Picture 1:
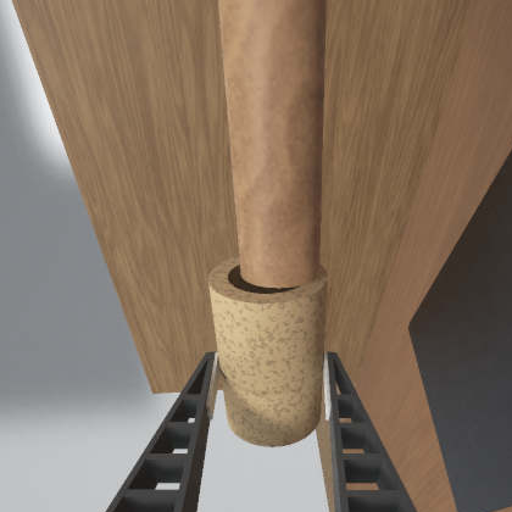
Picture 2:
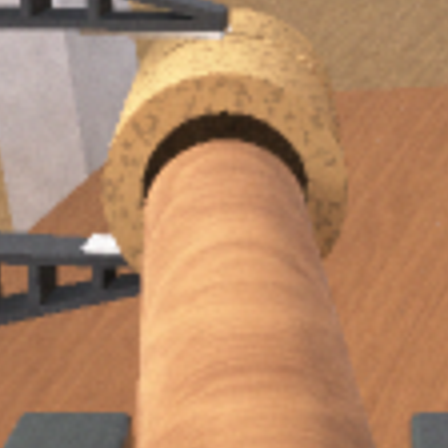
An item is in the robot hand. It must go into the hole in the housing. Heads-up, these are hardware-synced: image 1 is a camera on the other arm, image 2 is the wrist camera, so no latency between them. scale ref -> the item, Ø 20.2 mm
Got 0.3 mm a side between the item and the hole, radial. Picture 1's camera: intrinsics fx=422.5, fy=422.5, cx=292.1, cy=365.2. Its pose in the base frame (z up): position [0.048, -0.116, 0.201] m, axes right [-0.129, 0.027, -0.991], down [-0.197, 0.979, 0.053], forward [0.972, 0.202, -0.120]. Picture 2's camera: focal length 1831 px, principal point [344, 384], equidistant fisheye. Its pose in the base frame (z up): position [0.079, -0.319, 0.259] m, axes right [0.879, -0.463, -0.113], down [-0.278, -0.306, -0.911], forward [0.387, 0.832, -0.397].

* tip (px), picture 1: [280, 272]
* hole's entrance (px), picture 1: [268, 274]
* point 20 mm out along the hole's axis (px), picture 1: [264, 194]
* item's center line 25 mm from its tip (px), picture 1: [277, 165]
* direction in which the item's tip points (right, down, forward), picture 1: [0.01, 0.83, 0.56]
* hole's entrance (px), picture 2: [224, 192]
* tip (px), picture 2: [225, 218]
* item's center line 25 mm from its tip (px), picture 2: [232, 278]
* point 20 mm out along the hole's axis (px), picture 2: [220, 238]
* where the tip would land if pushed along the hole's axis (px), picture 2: [225, 217]
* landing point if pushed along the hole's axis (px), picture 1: [280, 274]
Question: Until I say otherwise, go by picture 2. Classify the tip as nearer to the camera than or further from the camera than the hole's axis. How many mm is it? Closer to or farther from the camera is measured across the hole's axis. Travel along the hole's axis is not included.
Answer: further, 3.1 mm
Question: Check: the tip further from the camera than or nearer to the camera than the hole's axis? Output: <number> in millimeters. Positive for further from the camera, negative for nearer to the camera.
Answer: 3.1
